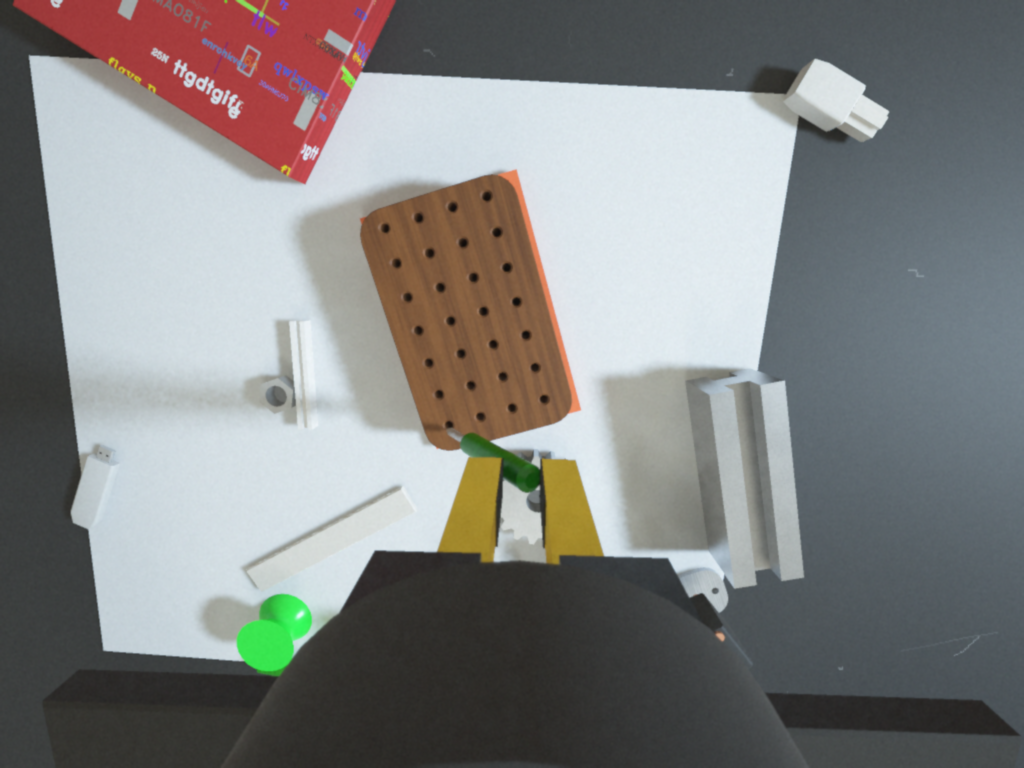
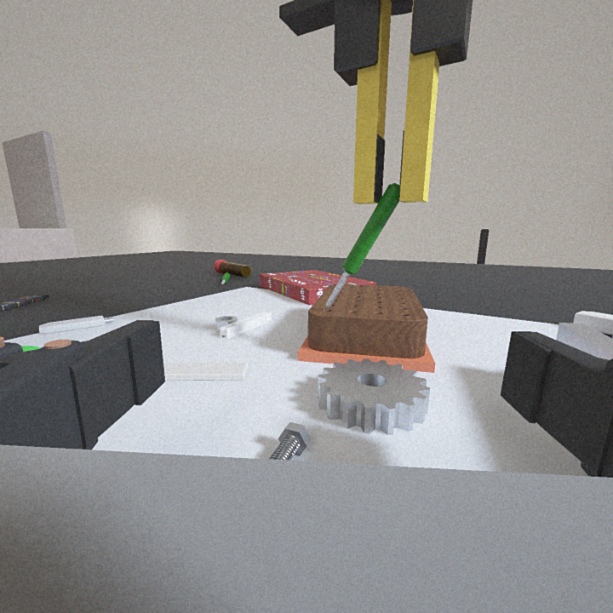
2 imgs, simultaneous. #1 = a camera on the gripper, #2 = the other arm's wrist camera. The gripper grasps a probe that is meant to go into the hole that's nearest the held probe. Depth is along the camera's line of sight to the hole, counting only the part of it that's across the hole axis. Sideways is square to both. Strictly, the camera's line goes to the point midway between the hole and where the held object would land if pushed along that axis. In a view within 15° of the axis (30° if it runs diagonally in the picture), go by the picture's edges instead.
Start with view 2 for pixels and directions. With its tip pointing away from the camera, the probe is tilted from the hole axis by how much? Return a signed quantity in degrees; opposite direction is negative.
9
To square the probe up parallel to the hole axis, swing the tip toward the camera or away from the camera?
Toward
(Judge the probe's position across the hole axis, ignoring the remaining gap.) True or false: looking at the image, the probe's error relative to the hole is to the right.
False
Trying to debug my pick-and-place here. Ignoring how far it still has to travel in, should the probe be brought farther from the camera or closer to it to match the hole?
Farther
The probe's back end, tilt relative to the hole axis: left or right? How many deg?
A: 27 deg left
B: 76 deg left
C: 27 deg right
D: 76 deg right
C
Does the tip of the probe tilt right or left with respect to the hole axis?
Left
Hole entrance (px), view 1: (448,425)
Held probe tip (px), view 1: (446,429)
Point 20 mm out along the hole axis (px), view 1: (440,439)
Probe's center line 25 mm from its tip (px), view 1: (467,441)
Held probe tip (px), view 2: (325,310)
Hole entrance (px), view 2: (327,310)
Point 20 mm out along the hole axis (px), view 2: (328,277)
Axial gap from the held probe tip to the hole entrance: 0.3 mm
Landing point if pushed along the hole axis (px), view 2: (325,310)
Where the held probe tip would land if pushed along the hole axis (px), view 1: (446,429)
